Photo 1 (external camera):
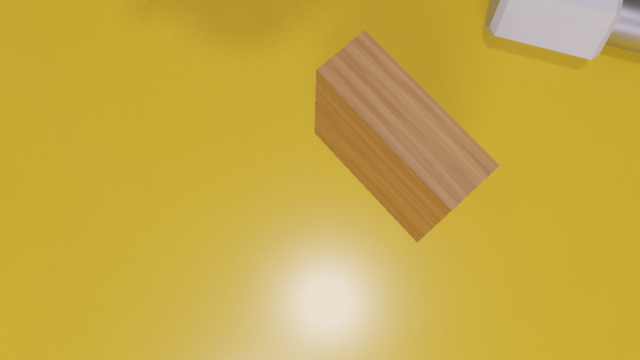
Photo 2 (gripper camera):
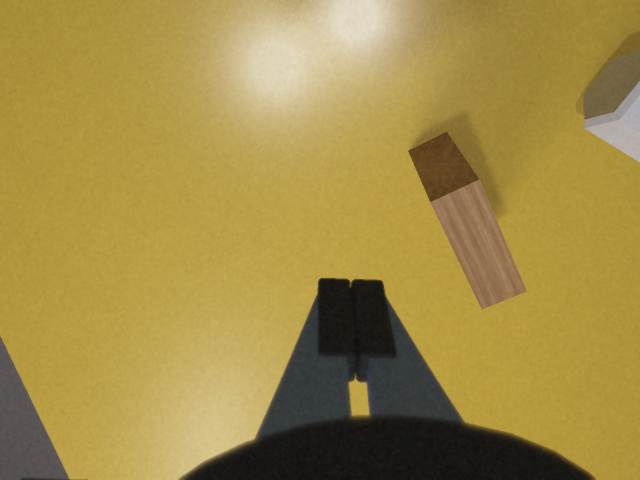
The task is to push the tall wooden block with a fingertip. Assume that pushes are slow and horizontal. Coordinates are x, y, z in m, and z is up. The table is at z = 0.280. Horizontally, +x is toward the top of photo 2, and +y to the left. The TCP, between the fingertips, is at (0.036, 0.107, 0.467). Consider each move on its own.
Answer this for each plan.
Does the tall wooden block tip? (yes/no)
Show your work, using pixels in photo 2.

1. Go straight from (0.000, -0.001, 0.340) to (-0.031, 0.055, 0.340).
Center of mass: (463, 216)
Path: (562, 204) to (437, 259)
The push is 0.060 m up, and the edge of the base is 0.012 m past the center of mass.
Tipping takes table friction over about 0.2, and most tables have more.
Answer: yes

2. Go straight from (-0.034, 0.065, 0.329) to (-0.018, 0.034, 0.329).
Center of mass: (463, 216)
Path: (413, 253) to (475, 225)
The push is 0.049 m up, and the edge of the base is 0.012 m past the center of mass.
Tipping takes table friction over about 0.2, and most tables have more.
Answer: yes
